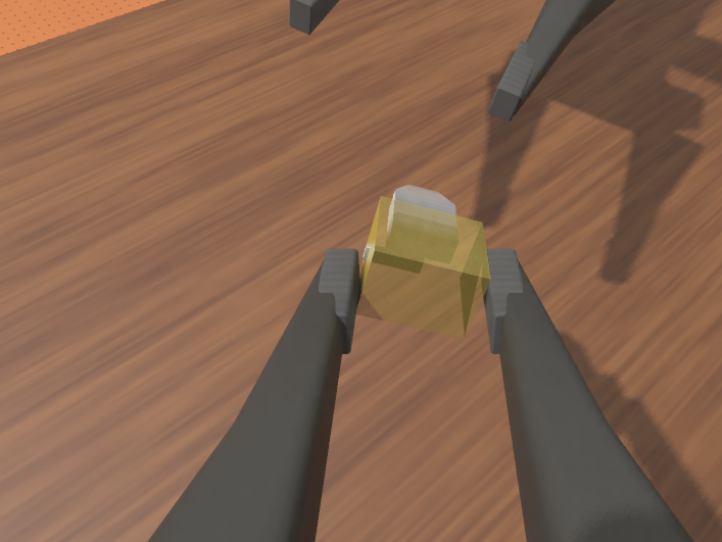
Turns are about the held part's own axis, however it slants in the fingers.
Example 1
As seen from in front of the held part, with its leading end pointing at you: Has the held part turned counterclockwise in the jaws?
yes

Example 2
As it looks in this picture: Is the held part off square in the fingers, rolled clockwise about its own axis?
yes

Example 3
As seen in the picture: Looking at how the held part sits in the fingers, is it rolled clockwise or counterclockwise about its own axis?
clockwise

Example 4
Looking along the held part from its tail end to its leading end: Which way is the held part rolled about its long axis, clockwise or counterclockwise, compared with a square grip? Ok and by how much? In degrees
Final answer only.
clockwise, 17°
